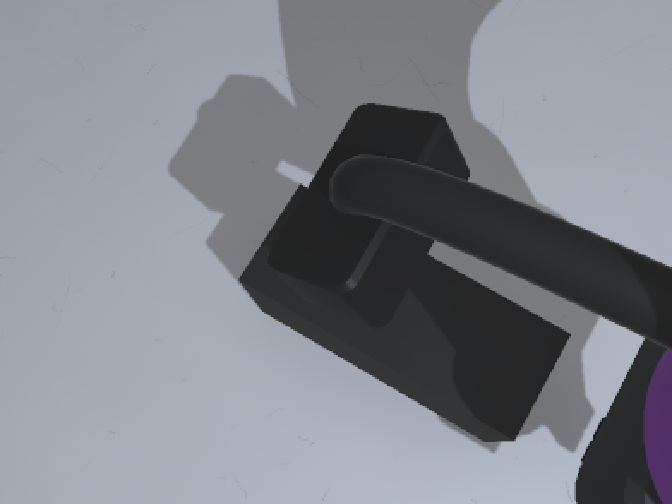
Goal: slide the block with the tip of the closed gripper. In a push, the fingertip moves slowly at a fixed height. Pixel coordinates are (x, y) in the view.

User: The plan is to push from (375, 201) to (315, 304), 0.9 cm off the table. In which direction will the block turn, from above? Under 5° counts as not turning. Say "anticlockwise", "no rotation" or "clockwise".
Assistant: anticlockwise
